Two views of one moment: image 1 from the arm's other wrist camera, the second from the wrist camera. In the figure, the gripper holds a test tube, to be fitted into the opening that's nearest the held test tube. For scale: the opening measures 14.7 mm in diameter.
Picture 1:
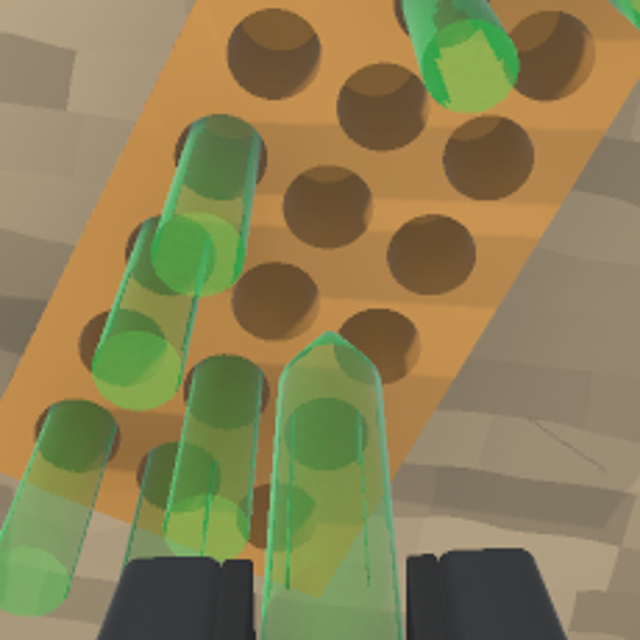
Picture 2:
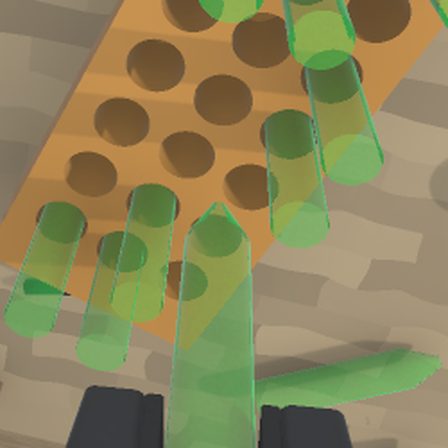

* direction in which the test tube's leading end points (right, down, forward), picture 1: [-0.03, -0.30, 0.95]
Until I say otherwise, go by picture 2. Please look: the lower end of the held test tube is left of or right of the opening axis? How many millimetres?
0 mm
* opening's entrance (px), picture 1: (328, 207)
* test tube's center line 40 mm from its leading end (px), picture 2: (212, 383)
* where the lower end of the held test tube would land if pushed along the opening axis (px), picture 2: (223, 100)
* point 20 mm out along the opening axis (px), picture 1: (329, 263)
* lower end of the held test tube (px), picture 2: (218, 207)
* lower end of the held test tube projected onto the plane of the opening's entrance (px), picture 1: (328, 207)
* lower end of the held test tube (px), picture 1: (330, 341)
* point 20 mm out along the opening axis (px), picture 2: (221, 145)
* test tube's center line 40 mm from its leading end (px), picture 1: (331, 566)
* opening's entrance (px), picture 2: (223, 100)
